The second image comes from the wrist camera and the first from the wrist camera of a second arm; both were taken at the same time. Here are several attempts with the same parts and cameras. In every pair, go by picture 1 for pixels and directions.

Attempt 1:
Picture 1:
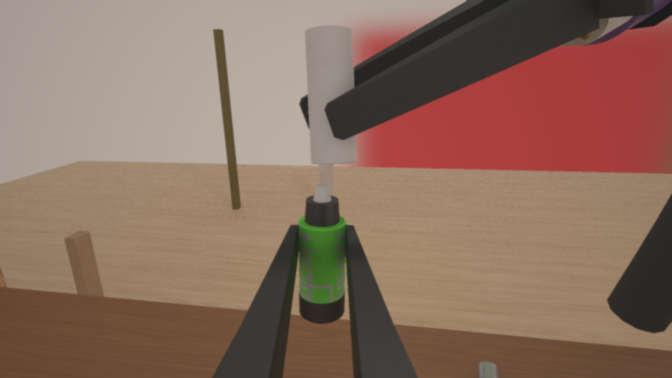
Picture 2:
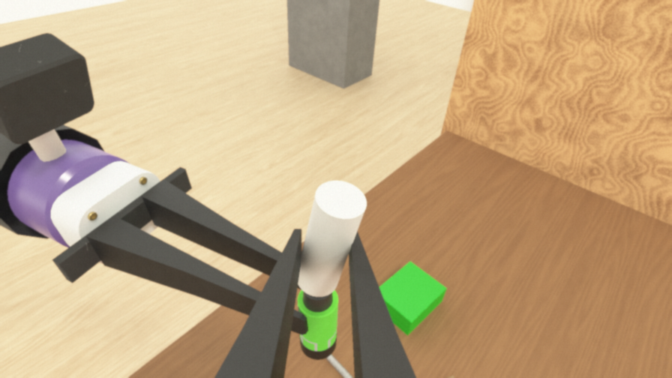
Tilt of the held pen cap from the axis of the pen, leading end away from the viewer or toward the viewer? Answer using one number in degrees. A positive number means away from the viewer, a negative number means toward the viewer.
-10

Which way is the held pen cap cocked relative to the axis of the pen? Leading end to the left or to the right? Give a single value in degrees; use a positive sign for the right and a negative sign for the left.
3

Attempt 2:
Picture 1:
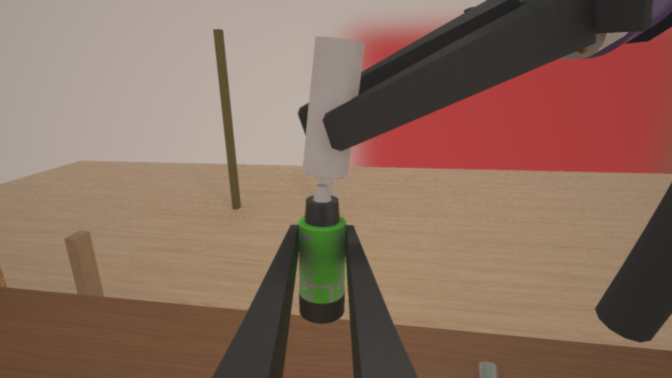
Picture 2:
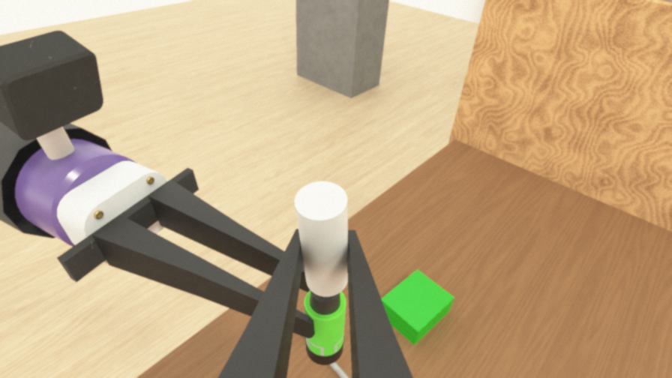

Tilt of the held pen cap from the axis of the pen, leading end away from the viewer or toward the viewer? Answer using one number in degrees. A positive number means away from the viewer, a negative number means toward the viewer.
0

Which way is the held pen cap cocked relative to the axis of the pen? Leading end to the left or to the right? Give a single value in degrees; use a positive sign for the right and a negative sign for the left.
-6

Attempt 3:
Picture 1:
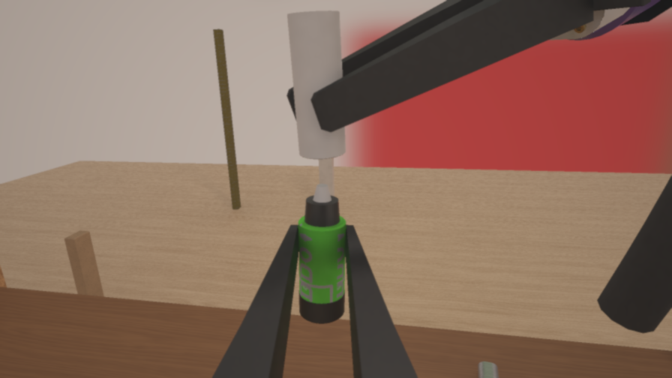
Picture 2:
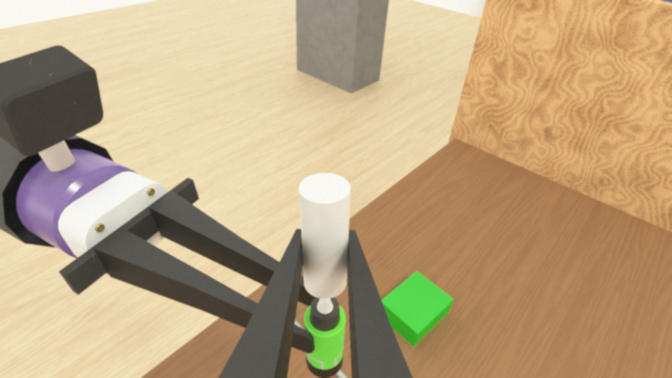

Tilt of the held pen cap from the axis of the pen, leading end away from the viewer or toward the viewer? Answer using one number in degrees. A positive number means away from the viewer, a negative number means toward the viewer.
3

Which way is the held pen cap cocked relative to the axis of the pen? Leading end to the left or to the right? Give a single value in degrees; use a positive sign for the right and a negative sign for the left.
4
